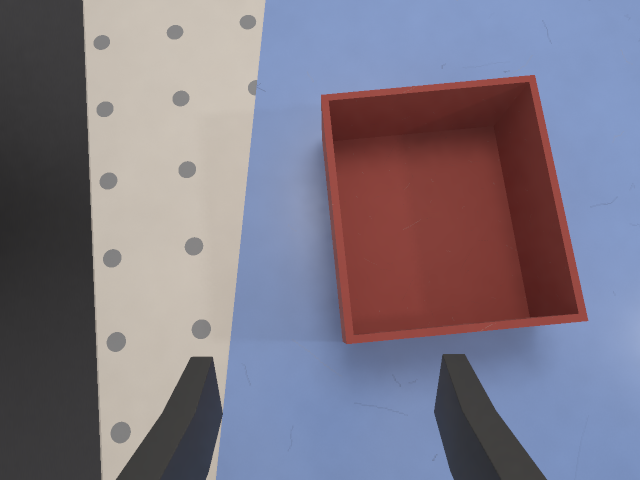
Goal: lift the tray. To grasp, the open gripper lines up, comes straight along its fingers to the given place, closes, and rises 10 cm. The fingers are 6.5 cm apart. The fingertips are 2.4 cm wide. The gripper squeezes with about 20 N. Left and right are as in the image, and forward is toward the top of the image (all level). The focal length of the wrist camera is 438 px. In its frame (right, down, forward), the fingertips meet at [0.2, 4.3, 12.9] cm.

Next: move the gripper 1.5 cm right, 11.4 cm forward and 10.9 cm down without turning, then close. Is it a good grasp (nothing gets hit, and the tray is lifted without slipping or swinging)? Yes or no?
Yes

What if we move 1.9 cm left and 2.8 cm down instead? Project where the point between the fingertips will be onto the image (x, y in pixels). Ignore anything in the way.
[274, 376]

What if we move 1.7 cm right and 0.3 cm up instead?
[384, 386]

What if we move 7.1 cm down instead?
[327, 367]

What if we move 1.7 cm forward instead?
[327, 327]

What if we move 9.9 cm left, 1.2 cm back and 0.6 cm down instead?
[3, 424]

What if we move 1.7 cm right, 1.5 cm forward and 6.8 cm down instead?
[365, 333]

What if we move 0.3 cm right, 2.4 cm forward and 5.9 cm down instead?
[334, 312]

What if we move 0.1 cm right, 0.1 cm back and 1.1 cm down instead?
[332, 383]
